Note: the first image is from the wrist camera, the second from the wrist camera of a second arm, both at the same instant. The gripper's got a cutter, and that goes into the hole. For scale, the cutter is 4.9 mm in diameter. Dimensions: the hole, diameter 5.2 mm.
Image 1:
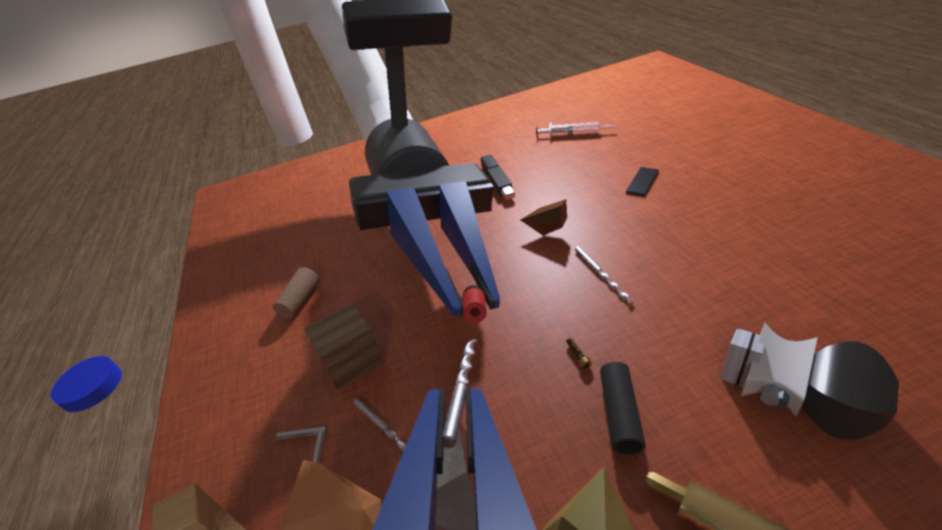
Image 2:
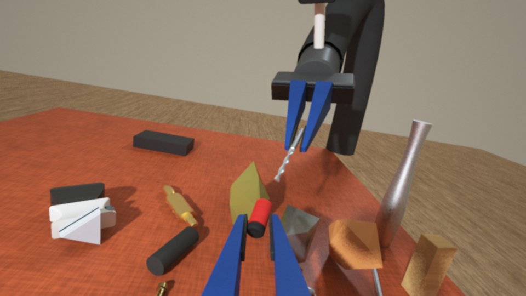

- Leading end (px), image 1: [471, 342]
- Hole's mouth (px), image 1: [475, 312]
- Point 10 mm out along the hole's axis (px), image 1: [476, 321]
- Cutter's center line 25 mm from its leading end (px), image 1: [465, 369]
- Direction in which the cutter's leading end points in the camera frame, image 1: [0.11, -0.28, 0.95]
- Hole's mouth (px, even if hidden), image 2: [264, 204]
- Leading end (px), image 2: [276, 180]
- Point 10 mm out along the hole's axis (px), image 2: [267, 194]
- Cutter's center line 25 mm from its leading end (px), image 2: [286, 160]
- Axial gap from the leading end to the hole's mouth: 2.77 cm
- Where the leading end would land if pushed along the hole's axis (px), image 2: [267, 207]
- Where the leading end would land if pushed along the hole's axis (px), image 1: [470, 316]

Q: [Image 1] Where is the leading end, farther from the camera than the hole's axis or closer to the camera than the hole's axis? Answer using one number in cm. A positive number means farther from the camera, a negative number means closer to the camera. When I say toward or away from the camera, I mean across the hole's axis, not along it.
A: 0.17

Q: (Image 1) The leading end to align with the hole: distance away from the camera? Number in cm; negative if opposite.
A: -0.17

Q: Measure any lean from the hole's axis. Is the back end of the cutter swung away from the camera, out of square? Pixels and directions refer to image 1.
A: No

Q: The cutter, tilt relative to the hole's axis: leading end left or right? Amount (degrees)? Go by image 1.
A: 8 deg right

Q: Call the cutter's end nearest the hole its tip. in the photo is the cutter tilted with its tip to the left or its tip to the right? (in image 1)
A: right
